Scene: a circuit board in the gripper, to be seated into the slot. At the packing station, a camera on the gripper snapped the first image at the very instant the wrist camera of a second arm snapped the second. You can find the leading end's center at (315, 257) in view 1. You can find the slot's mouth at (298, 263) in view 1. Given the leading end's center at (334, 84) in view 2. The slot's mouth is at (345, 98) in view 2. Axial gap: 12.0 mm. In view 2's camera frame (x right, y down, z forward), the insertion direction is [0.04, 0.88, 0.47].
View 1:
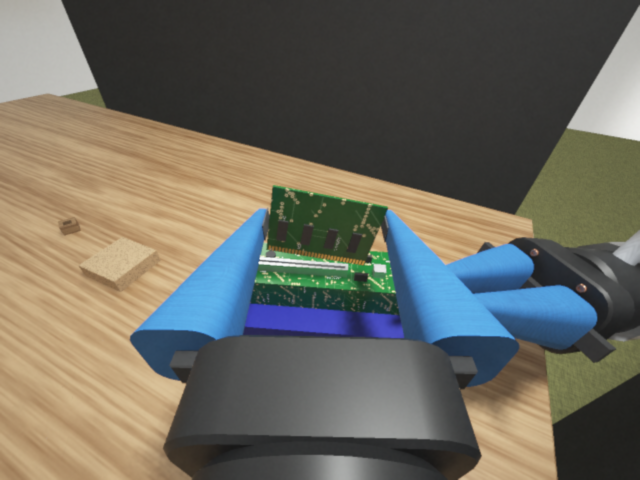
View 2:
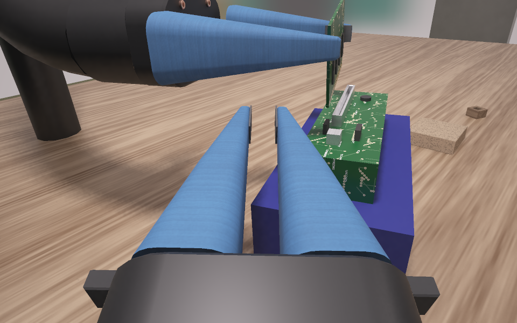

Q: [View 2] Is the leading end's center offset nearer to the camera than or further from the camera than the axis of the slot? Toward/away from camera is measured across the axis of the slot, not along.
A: nearer
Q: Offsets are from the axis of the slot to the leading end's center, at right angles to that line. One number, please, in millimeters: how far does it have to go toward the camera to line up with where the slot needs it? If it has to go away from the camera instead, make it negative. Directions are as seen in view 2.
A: -11 mm
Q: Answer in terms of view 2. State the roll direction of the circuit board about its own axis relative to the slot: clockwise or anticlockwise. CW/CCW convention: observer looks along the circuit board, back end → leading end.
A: anticlockwise
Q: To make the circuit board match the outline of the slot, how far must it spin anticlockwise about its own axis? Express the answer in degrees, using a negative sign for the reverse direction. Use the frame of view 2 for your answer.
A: -2
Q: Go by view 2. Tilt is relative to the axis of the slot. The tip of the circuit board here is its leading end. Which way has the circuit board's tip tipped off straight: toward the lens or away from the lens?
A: Away from the lens, by 9°.
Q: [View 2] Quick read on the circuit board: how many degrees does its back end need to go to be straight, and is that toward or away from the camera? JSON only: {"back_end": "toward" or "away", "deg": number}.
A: {"back_end": "away", "deg": 9}
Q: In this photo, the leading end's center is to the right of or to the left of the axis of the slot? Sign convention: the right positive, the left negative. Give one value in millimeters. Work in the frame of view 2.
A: -7
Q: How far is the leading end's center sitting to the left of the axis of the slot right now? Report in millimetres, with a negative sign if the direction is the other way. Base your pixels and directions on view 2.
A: +7
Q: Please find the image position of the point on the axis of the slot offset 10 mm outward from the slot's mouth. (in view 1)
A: (298, 252)
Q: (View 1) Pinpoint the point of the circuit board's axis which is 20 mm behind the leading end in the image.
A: (322, 232)
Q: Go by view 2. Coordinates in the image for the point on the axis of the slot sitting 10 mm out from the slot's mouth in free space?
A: (346, 83)
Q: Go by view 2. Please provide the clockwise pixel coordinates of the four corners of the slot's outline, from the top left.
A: (349, 85), (352, 85), (339, 114), (335, 114)
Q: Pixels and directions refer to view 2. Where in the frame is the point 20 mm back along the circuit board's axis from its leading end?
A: (335, 52)
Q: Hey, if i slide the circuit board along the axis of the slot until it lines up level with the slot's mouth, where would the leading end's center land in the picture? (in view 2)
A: (333, 103)
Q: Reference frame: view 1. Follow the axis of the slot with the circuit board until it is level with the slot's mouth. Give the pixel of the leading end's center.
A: (315, 270)
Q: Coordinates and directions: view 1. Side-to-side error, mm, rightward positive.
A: 11 mm
